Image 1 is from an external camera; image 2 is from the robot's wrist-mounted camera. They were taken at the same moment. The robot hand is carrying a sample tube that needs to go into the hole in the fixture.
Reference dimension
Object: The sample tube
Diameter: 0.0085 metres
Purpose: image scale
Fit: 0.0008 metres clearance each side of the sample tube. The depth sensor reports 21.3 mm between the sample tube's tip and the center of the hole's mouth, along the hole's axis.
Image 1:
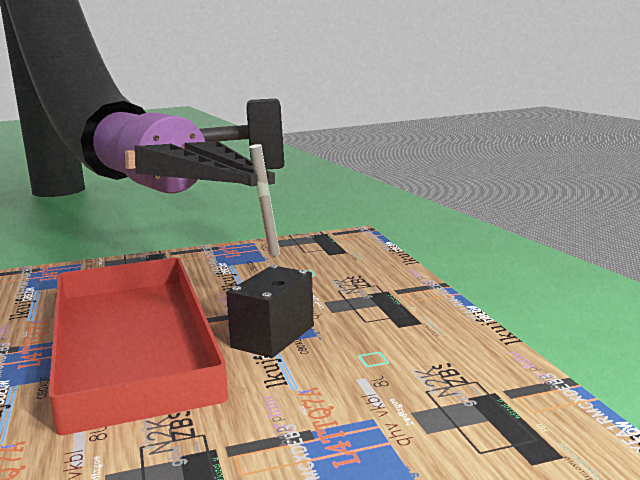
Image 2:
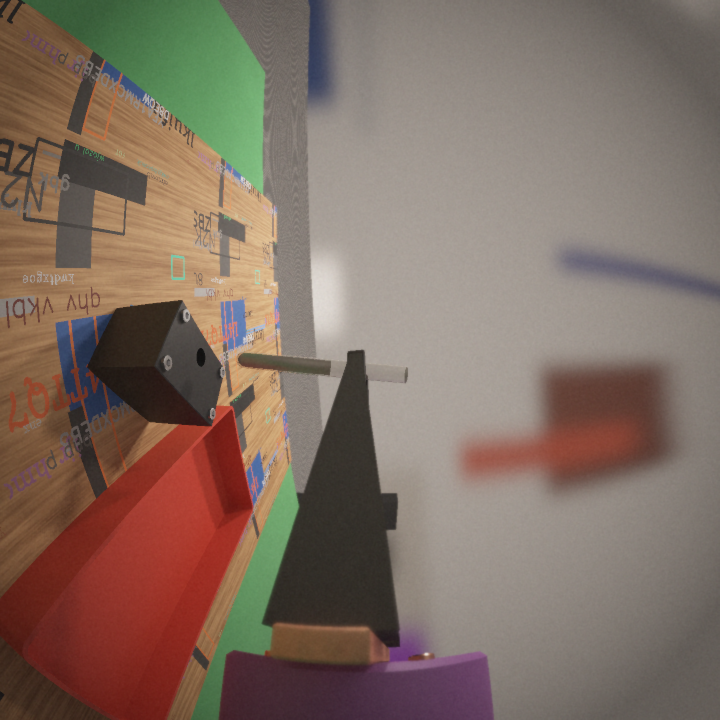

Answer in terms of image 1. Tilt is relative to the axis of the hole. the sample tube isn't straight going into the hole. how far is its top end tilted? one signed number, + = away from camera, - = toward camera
-4.4°

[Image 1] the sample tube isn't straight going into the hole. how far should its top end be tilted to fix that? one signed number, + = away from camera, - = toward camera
+4.4°
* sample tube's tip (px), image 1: (275, 257)
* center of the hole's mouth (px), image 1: (277, 283)
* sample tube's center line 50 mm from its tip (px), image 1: (263, 194)
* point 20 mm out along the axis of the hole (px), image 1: (276, 258)
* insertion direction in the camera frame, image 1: [0.03, 0.95, 0.31]
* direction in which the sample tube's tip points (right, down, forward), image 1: [0.13, 0.91, 0.39]
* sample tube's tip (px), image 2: (237, 358)
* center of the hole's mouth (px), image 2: (200, 357)
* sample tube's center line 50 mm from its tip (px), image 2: (333, 368)
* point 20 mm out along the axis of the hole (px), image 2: (234, 356)
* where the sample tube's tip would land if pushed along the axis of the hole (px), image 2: (201, 359)
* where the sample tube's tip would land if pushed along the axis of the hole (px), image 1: (276, 283)

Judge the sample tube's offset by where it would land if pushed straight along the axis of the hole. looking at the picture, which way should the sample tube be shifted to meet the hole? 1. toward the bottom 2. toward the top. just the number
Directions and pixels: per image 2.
2

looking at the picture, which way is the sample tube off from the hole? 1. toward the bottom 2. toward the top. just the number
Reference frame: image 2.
1

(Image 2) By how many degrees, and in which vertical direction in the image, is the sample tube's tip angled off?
6.5° up

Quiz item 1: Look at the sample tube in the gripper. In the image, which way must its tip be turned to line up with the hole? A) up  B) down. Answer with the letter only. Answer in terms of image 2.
B
